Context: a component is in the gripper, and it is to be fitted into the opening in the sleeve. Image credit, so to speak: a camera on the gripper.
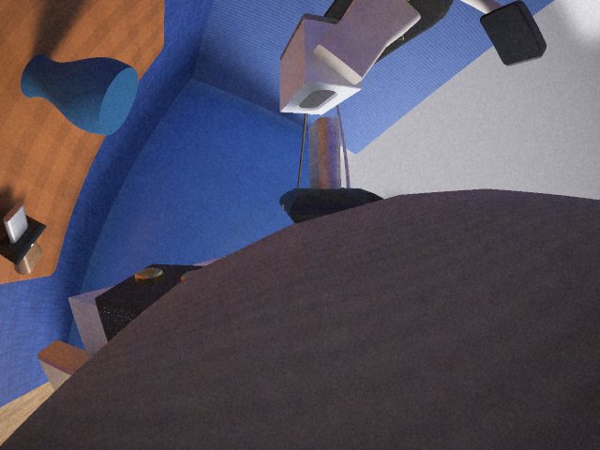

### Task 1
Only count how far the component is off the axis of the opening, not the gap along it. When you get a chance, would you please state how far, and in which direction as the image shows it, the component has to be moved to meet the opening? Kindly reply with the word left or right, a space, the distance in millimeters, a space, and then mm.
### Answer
left 2.7 mm
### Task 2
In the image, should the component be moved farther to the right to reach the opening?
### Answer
No
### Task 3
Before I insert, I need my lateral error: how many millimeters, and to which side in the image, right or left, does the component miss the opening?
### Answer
2.7 mm, right
